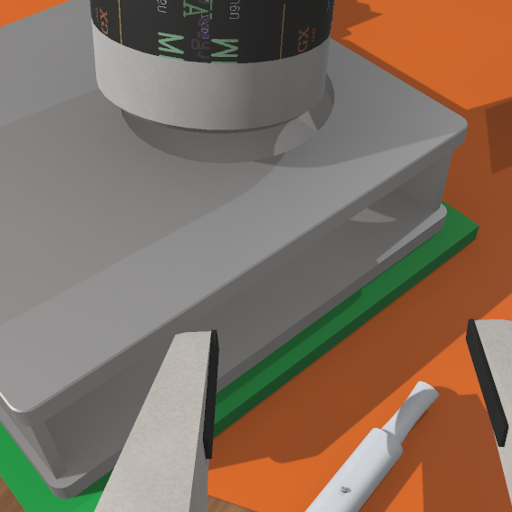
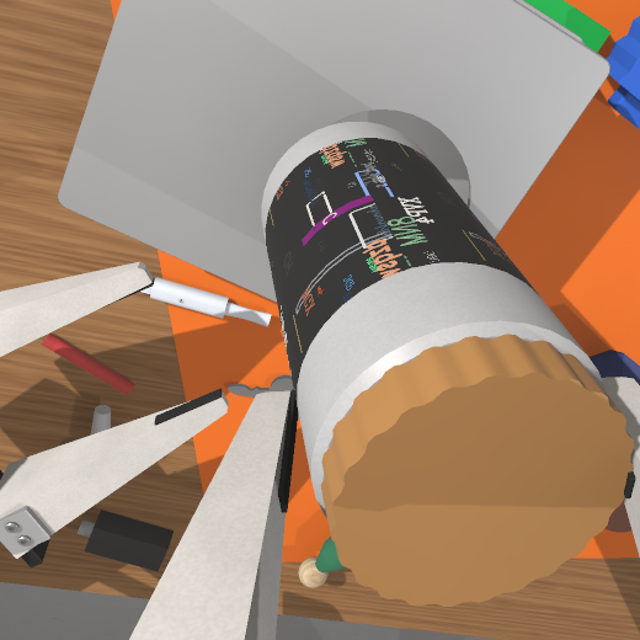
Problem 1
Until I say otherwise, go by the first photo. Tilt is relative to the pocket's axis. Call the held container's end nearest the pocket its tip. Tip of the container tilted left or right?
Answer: Left
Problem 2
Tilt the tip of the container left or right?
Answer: Right
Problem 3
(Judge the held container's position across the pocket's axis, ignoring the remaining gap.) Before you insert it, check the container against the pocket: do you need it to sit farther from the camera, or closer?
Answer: Farther
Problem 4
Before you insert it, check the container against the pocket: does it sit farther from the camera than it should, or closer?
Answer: Closer
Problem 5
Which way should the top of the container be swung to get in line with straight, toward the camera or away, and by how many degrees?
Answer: Toward the camera, 10.9°
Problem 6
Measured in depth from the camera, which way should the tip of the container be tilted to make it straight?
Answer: Away from the camera
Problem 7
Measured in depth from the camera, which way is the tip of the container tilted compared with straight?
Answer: Toward the camera
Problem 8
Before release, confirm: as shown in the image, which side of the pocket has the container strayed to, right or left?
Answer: Left
